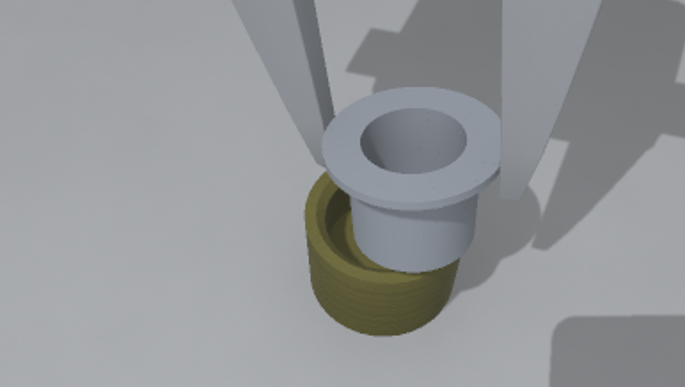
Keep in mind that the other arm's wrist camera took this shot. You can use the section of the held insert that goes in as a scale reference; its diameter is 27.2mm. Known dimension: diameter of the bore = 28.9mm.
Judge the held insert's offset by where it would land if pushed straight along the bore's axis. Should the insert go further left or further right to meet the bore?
left

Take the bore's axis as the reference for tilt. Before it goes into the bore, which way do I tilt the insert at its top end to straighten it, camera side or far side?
Camera side

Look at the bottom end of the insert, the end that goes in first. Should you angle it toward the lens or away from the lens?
away

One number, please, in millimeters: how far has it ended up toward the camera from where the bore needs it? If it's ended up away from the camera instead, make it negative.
+5 mm

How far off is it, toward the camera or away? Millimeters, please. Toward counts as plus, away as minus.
+5 mm

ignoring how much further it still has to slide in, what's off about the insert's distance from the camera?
it's too close

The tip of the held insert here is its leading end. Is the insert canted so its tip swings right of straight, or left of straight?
Right
